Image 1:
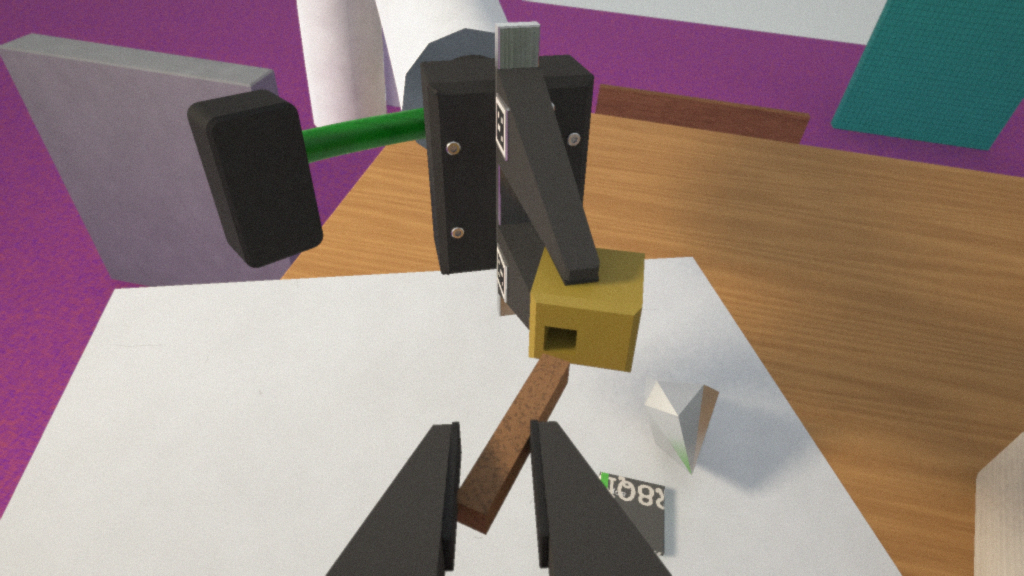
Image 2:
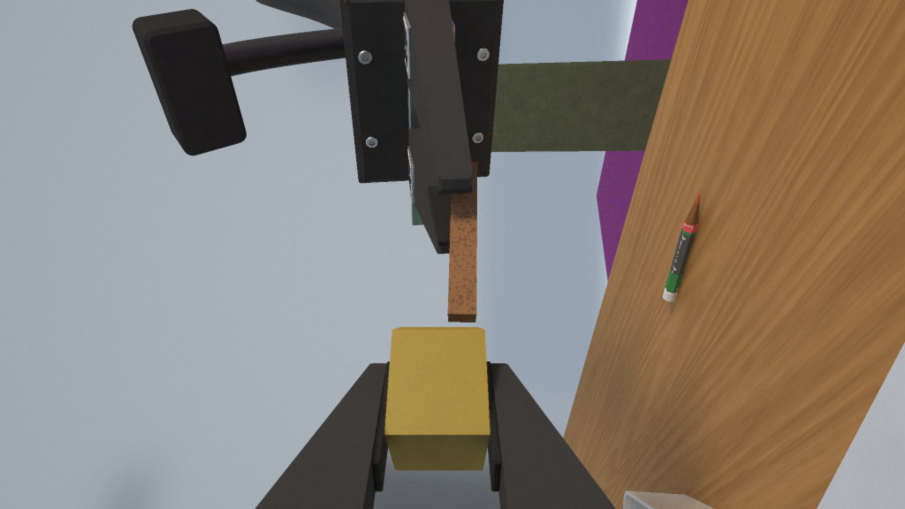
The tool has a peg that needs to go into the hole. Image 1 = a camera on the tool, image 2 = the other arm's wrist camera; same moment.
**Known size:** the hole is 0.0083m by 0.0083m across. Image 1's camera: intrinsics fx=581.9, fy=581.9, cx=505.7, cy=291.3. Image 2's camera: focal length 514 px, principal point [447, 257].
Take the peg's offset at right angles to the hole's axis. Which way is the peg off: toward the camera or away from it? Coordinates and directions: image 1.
Away from the camera, 3.9 mm.
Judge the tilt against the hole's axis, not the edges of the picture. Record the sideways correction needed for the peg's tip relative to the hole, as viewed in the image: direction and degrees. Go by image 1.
Left, 13°
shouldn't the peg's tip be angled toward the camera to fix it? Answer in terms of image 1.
no
